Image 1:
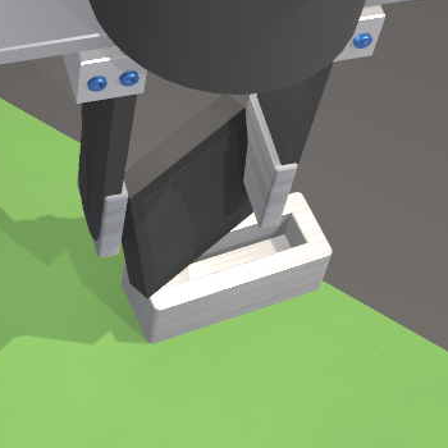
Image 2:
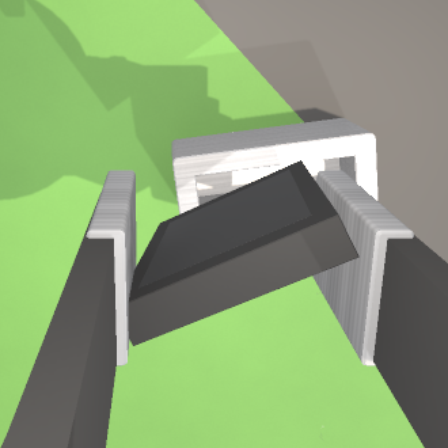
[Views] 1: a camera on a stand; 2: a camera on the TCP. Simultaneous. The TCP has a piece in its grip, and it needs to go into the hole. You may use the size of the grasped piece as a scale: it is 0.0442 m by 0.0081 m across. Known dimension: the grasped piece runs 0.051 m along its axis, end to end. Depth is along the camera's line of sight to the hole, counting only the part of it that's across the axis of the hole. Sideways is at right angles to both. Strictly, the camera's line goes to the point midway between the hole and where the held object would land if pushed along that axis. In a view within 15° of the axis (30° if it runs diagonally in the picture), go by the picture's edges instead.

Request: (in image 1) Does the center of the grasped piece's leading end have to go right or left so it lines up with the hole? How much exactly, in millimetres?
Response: right, 11.4 mm
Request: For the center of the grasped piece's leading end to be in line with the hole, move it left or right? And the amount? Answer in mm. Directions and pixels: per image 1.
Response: right, 11.4 mm
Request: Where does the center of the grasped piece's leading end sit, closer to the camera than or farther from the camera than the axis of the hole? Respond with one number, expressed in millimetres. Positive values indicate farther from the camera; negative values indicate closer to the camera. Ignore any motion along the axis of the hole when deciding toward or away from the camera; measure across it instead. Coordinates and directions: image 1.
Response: -8.7
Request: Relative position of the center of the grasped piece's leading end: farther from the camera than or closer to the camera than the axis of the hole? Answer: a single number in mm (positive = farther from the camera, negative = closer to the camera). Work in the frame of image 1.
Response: -8.7
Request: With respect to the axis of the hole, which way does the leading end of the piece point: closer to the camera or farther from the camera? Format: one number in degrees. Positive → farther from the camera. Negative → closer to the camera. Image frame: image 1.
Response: -1
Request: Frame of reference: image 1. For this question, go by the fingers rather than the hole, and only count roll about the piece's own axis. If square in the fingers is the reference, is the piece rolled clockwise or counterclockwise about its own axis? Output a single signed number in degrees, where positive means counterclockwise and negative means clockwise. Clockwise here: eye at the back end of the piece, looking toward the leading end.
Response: 27
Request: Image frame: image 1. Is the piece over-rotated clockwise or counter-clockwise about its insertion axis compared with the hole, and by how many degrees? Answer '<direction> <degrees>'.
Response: counter-clockwise 20
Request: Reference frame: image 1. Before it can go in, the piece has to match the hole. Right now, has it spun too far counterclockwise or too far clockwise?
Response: counterclockwise
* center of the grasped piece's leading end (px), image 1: (192, 247)
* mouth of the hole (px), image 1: (230, 248)
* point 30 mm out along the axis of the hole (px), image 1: (243, 196)
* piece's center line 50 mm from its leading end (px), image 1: (178, 146)
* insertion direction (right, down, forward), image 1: [-0.08, 0.52, 0.85]
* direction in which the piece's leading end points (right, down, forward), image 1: [0.10, 0.57, 0.81]
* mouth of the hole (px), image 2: (276, 185)
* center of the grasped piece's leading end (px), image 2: (234, 205)
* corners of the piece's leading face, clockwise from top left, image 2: (159, 222), (301, 159), (314, 186), (172, 247)
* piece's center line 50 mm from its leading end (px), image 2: (230, 281)
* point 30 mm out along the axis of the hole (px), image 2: (306, 227)
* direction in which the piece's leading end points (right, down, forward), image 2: [0.16, -0.10, 0.98]
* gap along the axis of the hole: 9.7 mm
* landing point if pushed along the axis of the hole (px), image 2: (229, 192)
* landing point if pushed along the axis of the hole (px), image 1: (188, 263)
